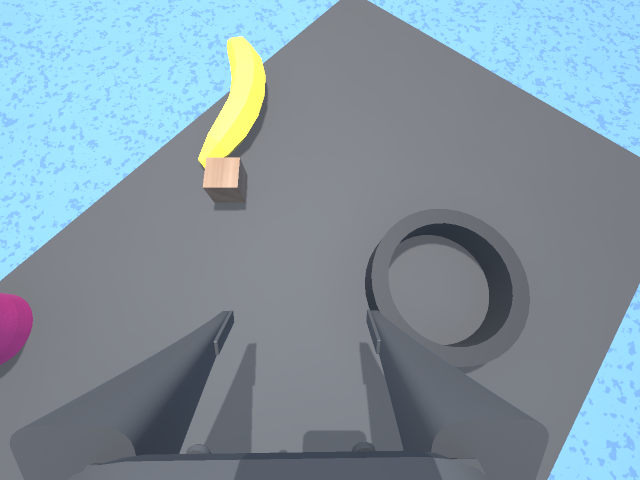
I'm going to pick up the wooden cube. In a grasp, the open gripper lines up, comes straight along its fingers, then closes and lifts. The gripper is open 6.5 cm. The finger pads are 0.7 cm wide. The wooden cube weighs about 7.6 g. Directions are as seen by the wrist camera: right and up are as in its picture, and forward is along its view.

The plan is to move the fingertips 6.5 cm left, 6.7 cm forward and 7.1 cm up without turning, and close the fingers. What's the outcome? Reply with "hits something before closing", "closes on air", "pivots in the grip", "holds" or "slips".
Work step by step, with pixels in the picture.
Open fingertips: (173, 193) and (262, 193)
Their height above the table: 0.8 cm
Way in: clear.
The fingers overlap it by 1.1 cm from their tips.
Width at the pads: 2.3 cm
Once gripped, the pads press on it head-on.
Weight: about 7.6 g
Center of mass: (226, 180)
The pads can hold that.
Answer: holds

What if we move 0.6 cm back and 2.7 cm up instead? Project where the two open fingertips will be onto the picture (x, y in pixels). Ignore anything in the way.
(229, 261) and (368, 261)

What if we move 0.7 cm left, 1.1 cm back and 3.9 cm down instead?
(211, 410) and (355, 408)

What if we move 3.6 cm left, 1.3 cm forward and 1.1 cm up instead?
(174, 289) and (295, 289)

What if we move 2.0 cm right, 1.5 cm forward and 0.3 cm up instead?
(278, 302) and (398, 301)

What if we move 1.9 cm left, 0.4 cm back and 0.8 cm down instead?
(190, 334) and (327, 333)

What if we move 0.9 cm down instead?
(233, 334) and (366, 333)

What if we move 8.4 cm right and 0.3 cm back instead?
(407, 318) and (541, 317)
